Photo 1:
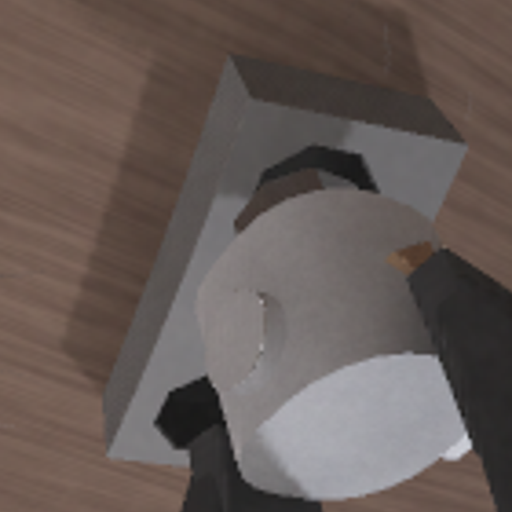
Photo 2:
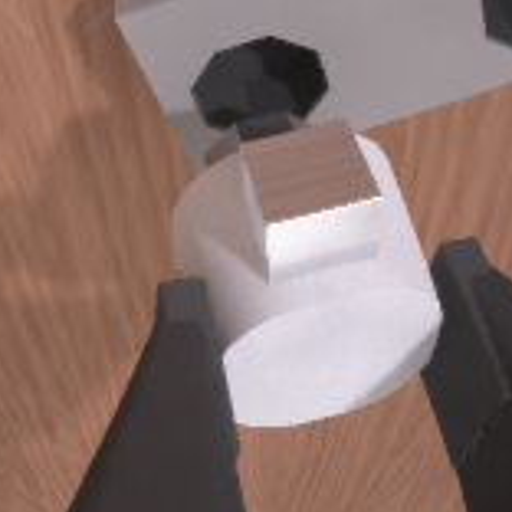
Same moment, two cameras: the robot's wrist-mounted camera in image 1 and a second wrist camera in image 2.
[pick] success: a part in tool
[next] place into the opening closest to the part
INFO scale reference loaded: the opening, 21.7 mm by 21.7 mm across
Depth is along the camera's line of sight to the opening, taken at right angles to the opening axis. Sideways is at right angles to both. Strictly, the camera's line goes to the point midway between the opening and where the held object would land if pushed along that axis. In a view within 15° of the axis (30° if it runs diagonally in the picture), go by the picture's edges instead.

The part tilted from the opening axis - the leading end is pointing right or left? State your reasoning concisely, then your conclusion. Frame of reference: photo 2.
Leading end at (262, 157)
30 mm back along its center line: (309, 299)
If it were straight, that would be at (283, 313)
The difference has a component of 27.6 px right
At about 6.85 px/mm, that's 27.6 / 6.85 = 4.0 mm
Its back end leans asin(4.0 / 30) = 8° that way, so its leading end points left
So: Left
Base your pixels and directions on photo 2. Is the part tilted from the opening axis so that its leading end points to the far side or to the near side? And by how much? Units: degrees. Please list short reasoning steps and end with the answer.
If it were straight, the part would be seen about 51° from end-on
It's seen about 47° from end-on
Its back end leans 51 - 47 = 4° to the near side, so its leading end points to the far side
So: Far side, 4°
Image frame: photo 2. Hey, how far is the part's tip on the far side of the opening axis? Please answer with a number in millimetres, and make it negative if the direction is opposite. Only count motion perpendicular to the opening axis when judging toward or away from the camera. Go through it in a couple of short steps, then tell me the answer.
Photo 2: leading end at (262, 157), opening at (260, 90)
Photo 1: leading end at (297, 217), opening at (313, 206)
Let g be the gap along the axis, d the offset away from photo 2's camera, and s the offset to the right in photo 2
s ≈ -1.6 mm
In photo 2 it looks 11.2 mm out along the axis: 0.72 g + 0.69 d + 0.01 s = 11.2
In photo 1 it looks 0.5 mm out along the axis: 0.61 g - 0.62 d + 0.5 s = 0.5
Solving: g = 9.1 mm, d = 6.8 mm
So: +6.8
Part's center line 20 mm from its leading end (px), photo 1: (329, 312)
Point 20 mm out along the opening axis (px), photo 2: (276, 182)
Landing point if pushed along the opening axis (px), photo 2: (256, 118)
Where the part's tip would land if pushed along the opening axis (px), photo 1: (284, 187)
